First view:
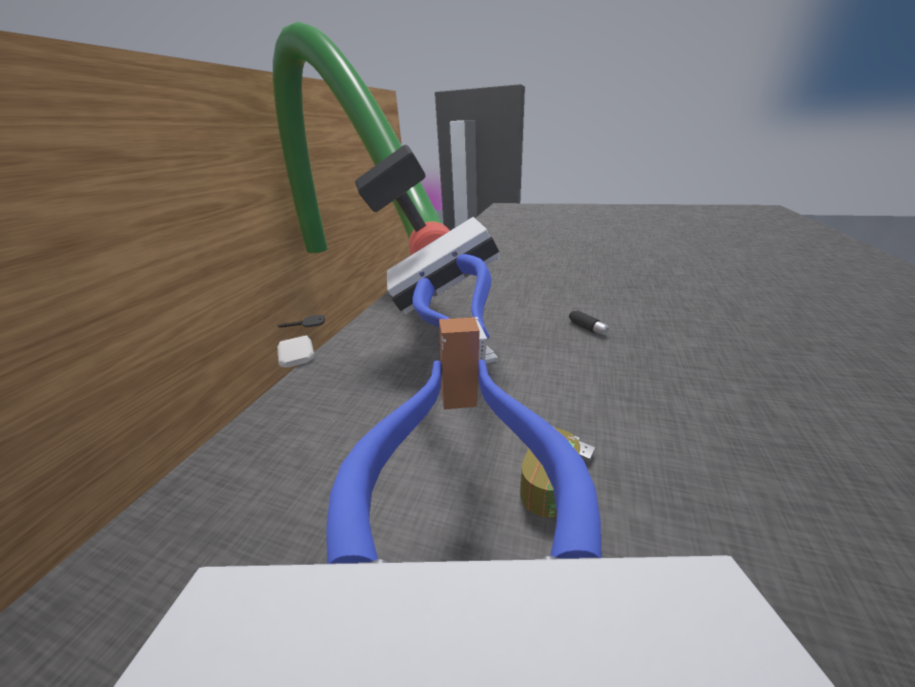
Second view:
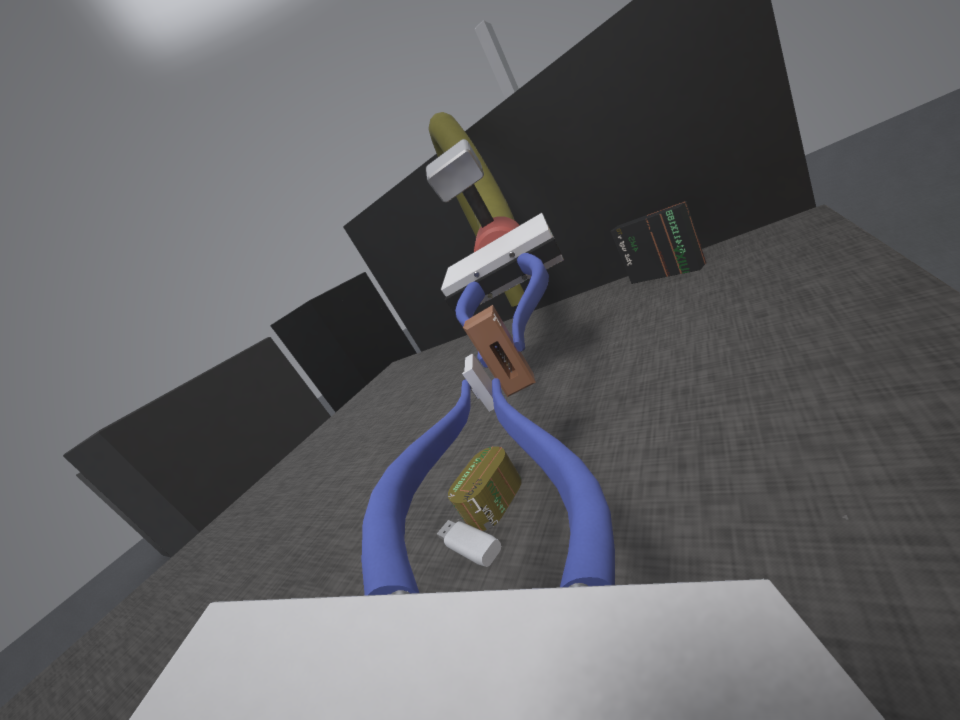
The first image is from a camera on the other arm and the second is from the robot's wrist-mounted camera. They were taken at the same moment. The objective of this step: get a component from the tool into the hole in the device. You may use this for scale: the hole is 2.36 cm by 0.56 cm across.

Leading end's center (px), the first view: [481, 356]
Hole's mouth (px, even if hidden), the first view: [455, 360]
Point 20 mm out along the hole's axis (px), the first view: [451, 341]
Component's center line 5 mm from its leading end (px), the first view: [479, 351]
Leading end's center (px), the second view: [480, 371]
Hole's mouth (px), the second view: [503, 360]
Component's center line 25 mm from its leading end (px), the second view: [480, 390]
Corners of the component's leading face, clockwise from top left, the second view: [465, 357], [472, 353], [494, 385], [487, 389]
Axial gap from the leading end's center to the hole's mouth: 0.5 mm
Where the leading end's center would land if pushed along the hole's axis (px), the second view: [480, 371]
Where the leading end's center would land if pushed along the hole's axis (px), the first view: [481, 356]
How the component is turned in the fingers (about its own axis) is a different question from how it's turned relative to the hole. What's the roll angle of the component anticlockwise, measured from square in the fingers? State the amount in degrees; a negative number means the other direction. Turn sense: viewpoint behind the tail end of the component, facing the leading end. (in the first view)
30
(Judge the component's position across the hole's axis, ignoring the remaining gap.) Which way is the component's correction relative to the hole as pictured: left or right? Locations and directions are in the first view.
Left
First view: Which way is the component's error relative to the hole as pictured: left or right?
Right
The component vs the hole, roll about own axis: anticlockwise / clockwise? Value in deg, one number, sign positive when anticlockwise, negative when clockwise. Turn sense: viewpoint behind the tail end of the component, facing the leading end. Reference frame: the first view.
2
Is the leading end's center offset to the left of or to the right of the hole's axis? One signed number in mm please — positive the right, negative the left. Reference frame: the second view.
-13.1
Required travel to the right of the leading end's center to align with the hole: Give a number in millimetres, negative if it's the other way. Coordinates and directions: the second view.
13.1
